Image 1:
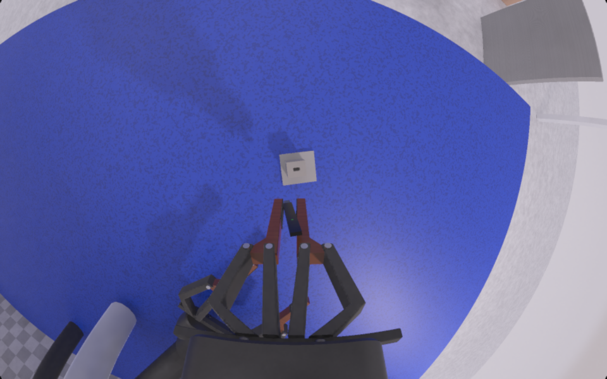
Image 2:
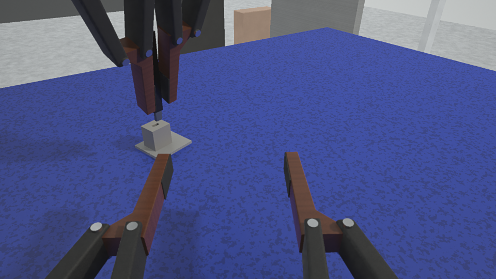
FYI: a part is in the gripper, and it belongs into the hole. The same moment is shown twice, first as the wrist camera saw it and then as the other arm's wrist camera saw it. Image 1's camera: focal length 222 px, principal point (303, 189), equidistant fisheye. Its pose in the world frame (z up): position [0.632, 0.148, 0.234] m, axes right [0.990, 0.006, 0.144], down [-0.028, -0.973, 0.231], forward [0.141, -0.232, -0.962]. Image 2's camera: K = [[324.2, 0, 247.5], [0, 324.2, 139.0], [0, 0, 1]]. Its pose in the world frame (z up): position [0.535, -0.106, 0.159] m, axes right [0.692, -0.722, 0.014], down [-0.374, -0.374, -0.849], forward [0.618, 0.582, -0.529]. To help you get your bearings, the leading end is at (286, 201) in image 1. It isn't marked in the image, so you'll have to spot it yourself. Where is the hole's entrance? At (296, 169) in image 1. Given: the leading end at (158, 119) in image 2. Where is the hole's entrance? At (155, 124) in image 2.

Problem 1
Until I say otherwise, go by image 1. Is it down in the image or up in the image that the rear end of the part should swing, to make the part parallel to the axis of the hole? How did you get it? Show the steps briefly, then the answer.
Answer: Leading end at (286, 201)
50 mm back along its center line: (293, 224)
If it were straight, that would be at (291, 221)
The difference has a component of 2.4 px down in the image
At about 1.33 px/mm, that's 2.4 / 1.33 = 1.8 mm
Its rear end leans asin(1.8 / 50) = 2° that way, so its leading end points up in the image
Answer: up

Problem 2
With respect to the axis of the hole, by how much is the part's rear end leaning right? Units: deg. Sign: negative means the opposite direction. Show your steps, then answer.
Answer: Leading end at (286, 201)
50 mm back along its center line: (293, 224)
If it were straight, that would be at (291, 221)
The difference has a component of 1.3 px right
At about 1.43 px/mm, that's 1.3 / 1.43 = 0.9 mm
Its rear end leans asin(0.9 / 50) = 1° that way, so its leading end points left
Answer: 1

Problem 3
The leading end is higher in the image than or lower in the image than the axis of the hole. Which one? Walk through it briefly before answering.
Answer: Leading end at (286, 201), hole at (296, 169)
Gap along the axis ≈ 19.3 mm
Pushed straight in, it lands at (285, 196)
Its miss has a component of 26.4 px down in the image
Scale that way ≈ 1.0 px/mm
Offset = 26.4 / 1.0 = 26.4 mm
Answer: lower
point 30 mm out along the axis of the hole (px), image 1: (300, 174)
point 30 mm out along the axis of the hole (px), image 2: (150, 92)
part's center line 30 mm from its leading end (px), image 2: (154, 82)
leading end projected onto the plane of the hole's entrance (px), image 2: (161, 141)

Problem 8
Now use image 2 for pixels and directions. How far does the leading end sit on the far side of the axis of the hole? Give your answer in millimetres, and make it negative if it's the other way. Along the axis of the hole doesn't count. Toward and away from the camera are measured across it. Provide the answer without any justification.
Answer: -28.7
